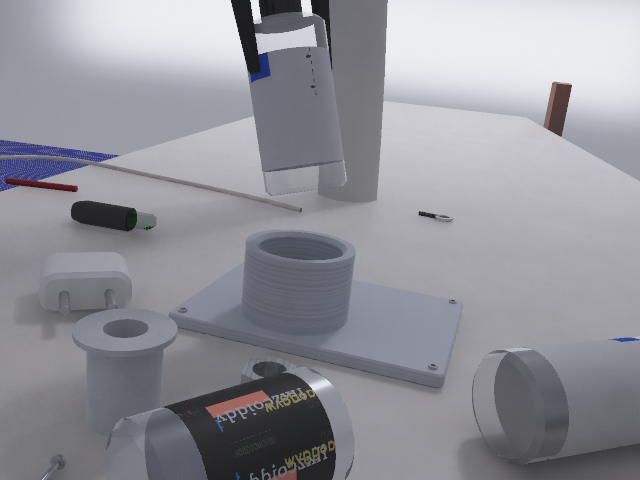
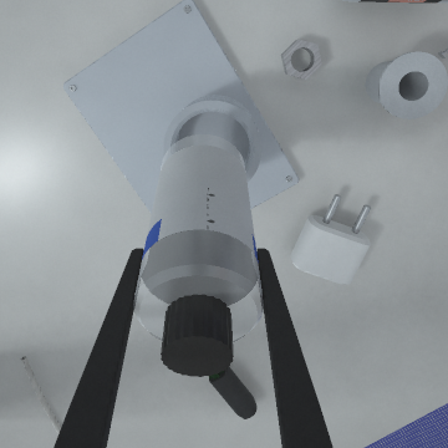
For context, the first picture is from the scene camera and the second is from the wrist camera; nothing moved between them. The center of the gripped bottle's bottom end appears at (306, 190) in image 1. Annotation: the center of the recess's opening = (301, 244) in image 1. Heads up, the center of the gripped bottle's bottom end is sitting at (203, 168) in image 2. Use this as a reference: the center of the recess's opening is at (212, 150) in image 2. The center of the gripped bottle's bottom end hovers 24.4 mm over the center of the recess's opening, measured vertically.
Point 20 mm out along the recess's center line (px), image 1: (305, 202)
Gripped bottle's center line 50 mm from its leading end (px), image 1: (290, 79)
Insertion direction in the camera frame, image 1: [-0.10, 0.95, 0.28]
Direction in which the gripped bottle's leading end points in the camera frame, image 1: [0.14, 0.99, 0.08]
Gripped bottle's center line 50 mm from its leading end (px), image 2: (200, 251)
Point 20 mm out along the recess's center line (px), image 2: (210, 160)
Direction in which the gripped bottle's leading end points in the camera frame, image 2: [0.00, -0.54, 0.84]
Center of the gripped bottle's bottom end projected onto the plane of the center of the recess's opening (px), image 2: (206, 155)
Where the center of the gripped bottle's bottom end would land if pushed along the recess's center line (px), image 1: (301, 242)

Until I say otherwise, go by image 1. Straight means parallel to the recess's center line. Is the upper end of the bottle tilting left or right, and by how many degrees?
Left, 13.8 degrees

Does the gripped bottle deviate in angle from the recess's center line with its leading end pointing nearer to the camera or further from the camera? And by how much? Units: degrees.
Nearer, 11.9 degrees

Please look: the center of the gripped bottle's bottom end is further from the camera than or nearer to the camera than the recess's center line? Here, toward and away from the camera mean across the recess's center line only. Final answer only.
Further
